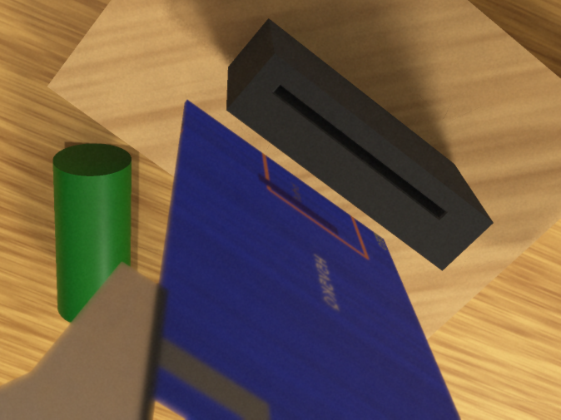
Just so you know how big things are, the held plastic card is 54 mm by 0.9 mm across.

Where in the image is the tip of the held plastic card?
(287, 172)

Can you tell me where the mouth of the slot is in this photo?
(362, 153)

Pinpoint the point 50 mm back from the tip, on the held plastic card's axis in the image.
(316, 311)

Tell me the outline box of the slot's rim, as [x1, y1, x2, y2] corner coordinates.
[273, 85, 446, 218]

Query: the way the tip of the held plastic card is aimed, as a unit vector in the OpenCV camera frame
[0.02, -0.32, 0.95]

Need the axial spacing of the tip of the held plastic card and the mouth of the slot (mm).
27 mm

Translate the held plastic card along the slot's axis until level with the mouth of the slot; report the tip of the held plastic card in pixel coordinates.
(280, 126)

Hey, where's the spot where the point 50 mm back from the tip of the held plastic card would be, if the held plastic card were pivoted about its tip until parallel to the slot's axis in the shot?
(308, 317)

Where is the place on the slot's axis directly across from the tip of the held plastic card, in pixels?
(382, 204)

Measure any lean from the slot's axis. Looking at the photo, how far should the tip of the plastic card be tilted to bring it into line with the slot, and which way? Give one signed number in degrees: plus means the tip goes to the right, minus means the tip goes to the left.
2°

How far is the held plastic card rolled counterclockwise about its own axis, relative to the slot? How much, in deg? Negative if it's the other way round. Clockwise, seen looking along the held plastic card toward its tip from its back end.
1

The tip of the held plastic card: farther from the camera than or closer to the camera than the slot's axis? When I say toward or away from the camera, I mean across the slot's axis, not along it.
Closer

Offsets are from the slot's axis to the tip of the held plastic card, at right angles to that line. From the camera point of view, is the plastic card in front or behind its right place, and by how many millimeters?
In front, 13 mm

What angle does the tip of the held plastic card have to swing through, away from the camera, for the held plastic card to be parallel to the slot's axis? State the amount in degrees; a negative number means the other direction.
-1
